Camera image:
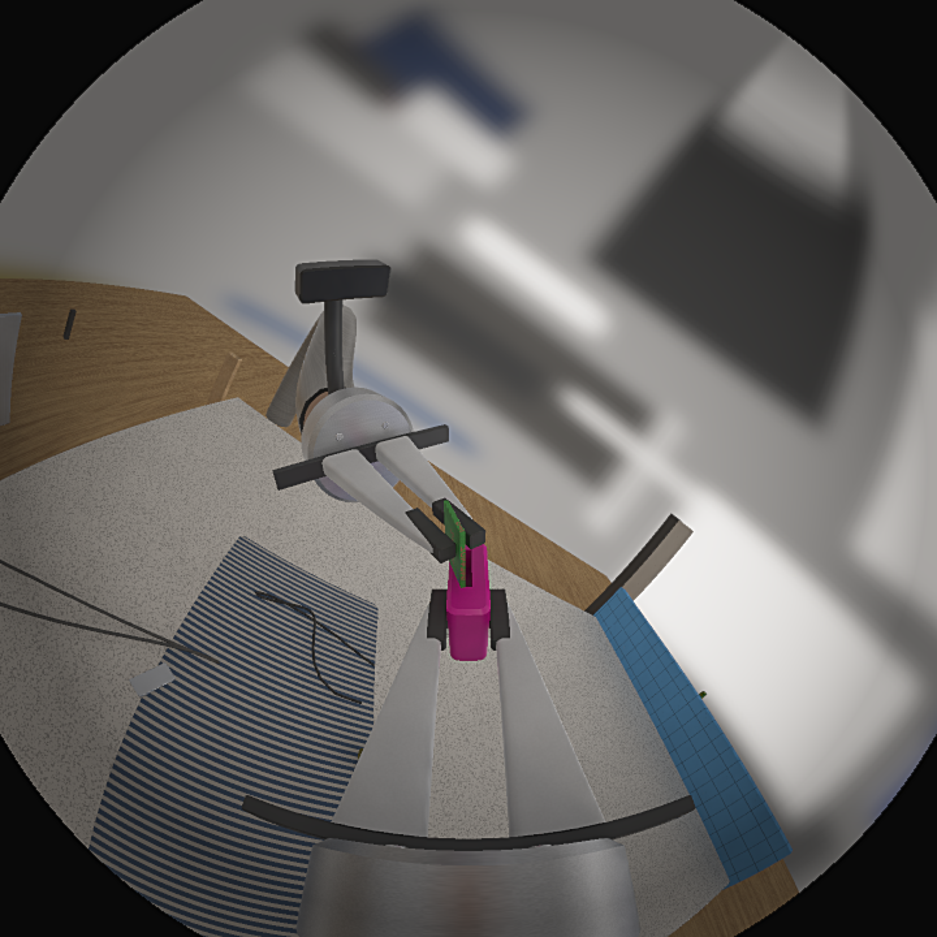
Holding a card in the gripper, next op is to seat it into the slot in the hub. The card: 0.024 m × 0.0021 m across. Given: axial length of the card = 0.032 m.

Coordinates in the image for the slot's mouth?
(467, 566)
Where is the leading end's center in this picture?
(455, 570)
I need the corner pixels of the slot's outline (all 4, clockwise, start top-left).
(463, 549), (471, 549), (471, 586), (462, 586)
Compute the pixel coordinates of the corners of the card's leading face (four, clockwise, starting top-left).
(446, 554), (450, 553), (465, 587), (460, 588)
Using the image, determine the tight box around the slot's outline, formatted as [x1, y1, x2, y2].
[462, 549, 471, 586]
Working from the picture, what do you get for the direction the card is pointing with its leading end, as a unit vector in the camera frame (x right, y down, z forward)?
[0.00, 0.89, 0.46]
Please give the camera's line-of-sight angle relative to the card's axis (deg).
45 degrees
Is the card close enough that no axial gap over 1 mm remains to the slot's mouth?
Yes
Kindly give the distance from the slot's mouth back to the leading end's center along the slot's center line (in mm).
0 mm
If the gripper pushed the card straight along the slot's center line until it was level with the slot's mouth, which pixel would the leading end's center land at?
(455, 570)
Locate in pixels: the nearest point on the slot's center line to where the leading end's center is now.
(467, 566)
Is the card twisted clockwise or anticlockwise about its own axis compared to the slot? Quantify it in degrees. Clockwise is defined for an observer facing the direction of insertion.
Anticlockwise, 19 degrees
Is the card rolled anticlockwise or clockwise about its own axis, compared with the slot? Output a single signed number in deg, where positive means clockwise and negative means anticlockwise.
-19
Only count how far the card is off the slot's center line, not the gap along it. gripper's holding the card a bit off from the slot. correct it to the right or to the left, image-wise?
to the right
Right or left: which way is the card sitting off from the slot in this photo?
left
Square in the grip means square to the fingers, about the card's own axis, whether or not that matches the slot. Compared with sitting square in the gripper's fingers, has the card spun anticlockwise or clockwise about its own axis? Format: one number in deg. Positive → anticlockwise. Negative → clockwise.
-17
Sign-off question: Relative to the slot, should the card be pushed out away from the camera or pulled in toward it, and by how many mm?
Out away from the camera, 2 mm
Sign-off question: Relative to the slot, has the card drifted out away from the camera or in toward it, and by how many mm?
In toward the camera, 2 mm
